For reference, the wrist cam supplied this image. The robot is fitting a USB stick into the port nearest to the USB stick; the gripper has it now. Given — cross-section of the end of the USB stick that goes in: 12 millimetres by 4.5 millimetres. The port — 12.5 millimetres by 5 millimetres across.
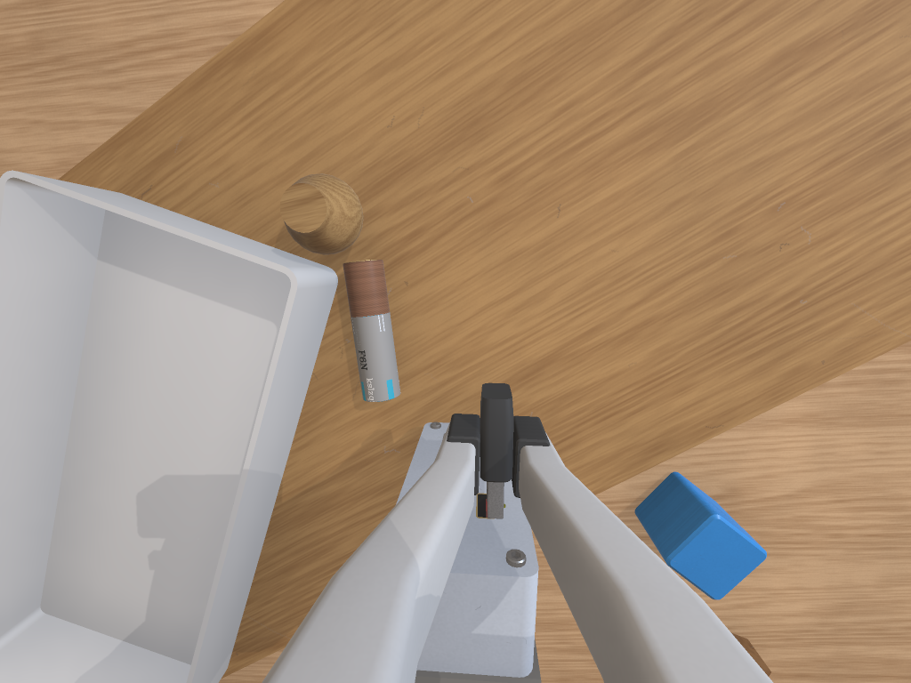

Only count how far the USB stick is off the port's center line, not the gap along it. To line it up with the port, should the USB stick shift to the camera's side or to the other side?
the other side

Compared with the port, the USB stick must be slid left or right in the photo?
Left

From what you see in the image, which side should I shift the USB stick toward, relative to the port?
The left

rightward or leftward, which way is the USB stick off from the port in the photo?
rightward
